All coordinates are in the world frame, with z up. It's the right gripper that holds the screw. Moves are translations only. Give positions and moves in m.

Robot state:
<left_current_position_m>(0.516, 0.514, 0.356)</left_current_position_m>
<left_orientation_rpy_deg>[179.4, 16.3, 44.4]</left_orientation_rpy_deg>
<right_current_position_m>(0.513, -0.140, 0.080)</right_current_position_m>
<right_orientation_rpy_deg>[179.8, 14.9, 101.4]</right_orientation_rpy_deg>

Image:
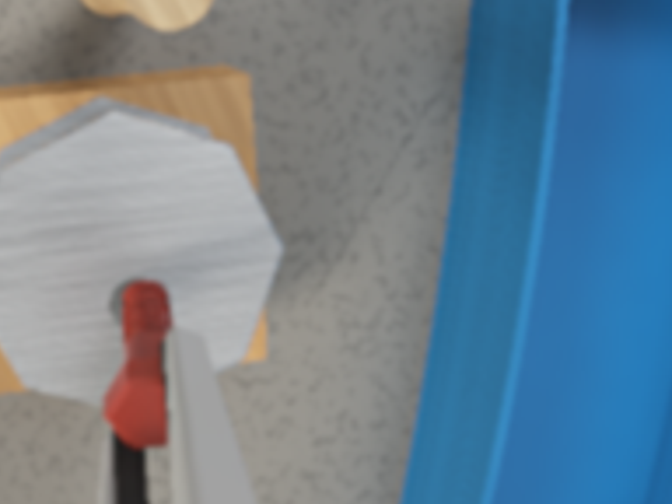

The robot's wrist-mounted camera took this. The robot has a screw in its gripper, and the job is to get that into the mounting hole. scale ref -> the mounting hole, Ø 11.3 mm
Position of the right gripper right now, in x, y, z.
(0.513, -0.140, 0.080)
